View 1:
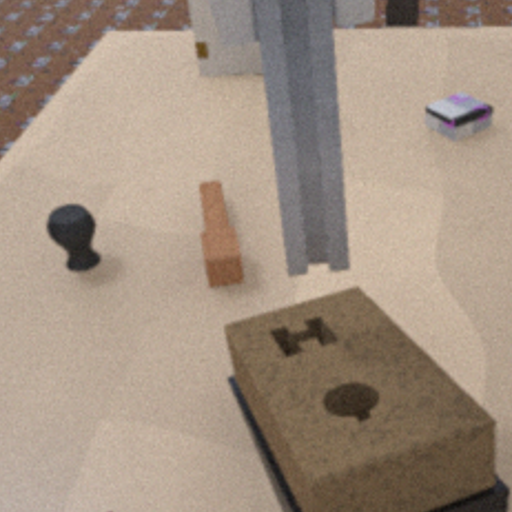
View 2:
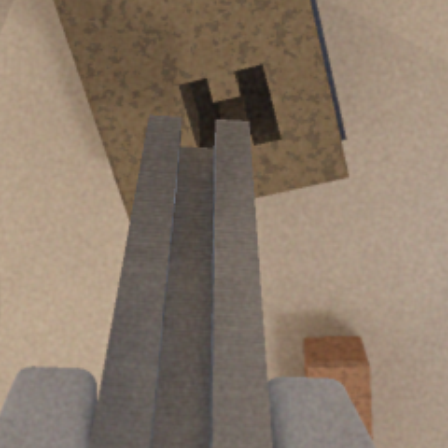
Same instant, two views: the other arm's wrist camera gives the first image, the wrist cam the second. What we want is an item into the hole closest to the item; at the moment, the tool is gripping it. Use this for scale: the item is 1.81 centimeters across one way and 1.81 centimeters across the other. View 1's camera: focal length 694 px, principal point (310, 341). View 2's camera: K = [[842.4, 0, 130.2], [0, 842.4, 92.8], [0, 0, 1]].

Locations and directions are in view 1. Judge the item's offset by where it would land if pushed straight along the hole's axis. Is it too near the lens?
Yes
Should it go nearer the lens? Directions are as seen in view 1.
No
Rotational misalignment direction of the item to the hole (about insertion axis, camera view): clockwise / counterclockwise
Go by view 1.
clockwise
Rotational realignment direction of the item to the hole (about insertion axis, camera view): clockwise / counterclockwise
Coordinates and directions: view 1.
counterclockwise
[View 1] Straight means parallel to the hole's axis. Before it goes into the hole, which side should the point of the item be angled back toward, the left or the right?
It should be angled back toward the right.
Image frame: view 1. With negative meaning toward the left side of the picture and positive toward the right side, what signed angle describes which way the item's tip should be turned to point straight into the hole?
+2°
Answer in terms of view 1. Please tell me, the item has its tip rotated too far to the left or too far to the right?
Too far to the left.
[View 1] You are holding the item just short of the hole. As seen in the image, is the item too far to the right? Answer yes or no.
Yes
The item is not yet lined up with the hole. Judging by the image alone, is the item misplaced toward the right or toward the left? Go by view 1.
Toward the right
